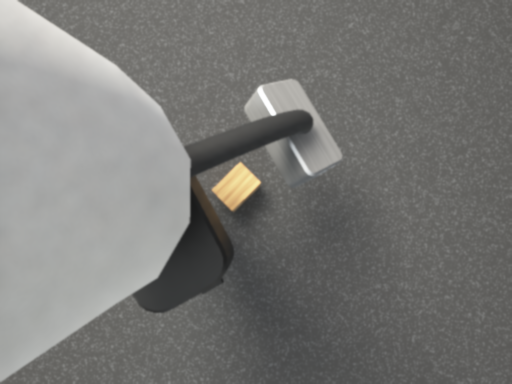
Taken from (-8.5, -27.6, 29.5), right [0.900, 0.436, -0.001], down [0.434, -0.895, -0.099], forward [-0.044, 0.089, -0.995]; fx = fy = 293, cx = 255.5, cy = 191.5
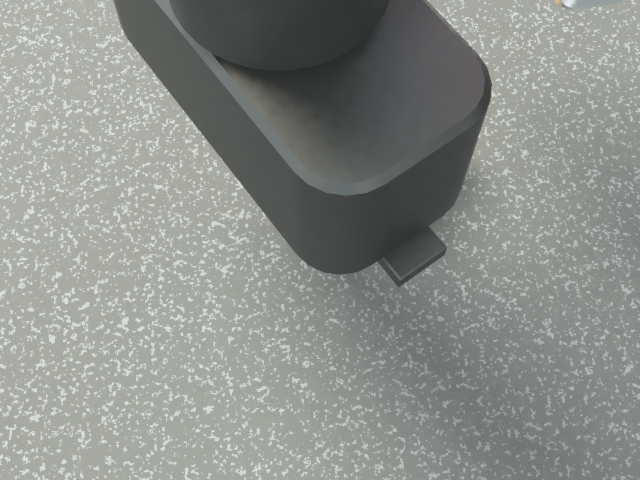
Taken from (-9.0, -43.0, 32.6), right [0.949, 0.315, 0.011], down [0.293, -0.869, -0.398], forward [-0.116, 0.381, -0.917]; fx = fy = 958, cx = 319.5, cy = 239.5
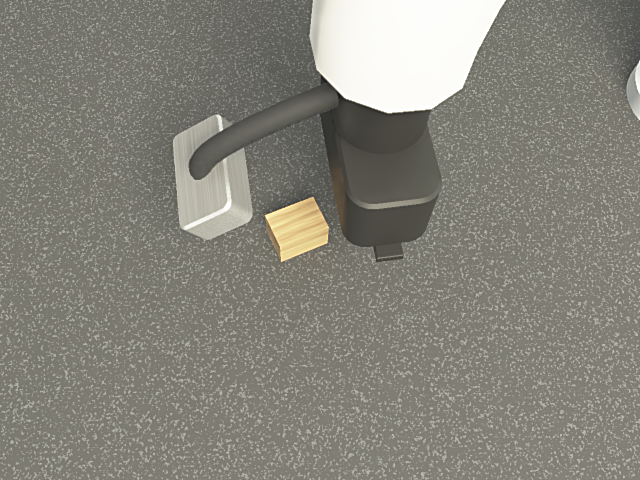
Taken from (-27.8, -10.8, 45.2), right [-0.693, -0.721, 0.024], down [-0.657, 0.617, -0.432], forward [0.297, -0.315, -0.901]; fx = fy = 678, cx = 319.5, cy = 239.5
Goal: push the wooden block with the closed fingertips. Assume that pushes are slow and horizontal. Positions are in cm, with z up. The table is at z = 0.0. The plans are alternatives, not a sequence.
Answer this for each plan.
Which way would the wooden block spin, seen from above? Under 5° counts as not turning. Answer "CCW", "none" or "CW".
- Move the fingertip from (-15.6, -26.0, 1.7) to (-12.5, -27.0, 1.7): CCW
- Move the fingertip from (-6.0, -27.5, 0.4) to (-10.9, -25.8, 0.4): none
